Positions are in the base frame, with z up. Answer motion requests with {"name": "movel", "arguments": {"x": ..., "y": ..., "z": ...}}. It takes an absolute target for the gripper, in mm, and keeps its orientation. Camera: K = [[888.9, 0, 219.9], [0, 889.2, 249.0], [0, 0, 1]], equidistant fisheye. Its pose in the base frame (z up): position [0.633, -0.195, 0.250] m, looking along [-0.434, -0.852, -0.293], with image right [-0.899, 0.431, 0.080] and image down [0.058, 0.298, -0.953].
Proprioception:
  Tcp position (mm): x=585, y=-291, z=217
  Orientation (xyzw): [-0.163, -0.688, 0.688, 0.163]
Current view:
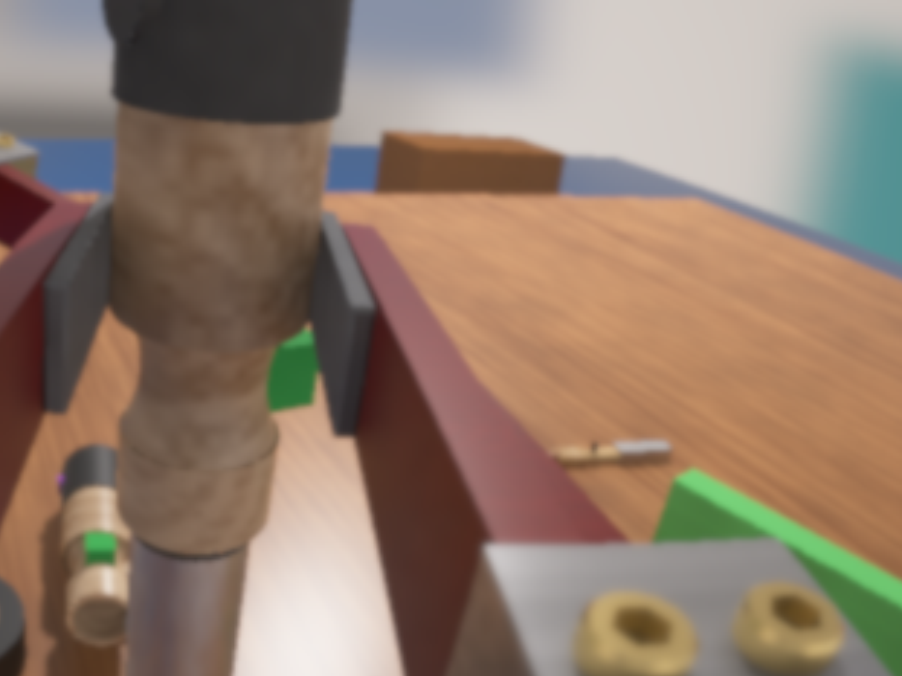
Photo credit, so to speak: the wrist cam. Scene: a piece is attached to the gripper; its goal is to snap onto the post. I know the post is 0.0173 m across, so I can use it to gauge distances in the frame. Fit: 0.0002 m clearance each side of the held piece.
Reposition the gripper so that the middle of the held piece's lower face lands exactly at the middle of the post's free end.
{"name": "movel", "arguments": {"x": 585, "y": -291, "z": 214}}

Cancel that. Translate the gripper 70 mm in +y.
{"name": "movel", "arguments": {"x": 585, "y": -221, "z": 217}}
